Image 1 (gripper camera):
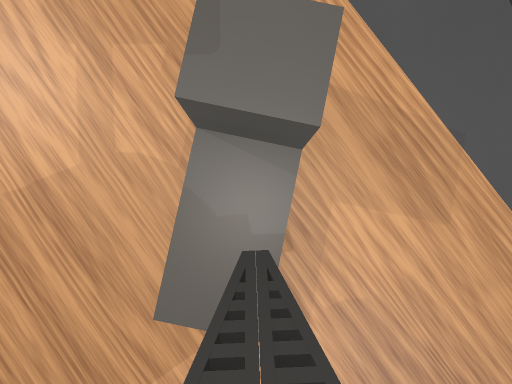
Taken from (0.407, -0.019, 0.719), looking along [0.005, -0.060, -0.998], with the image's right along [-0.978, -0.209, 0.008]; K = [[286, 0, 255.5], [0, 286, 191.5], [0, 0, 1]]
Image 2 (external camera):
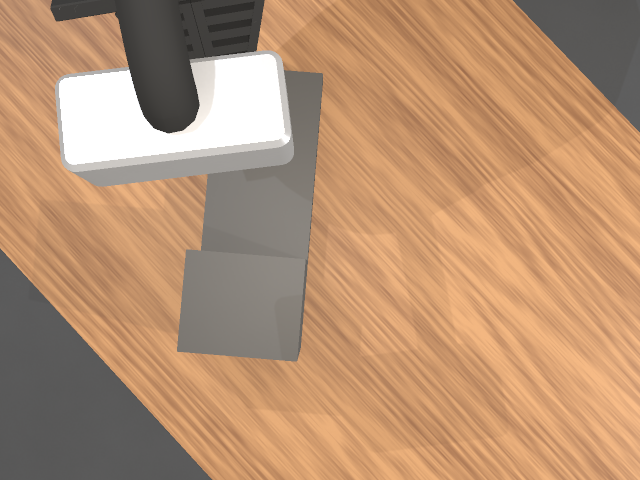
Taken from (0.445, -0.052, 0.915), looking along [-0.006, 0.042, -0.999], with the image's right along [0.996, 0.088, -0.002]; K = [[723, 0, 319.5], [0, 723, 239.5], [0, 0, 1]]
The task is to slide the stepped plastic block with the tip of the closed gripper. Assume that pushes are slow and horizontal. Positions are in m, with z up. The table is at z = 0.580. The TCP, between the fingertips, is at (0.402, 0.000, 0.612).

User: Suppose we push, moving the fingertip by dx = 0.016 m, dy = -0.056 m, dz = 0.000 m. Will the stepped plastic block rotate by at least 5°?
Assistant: No.
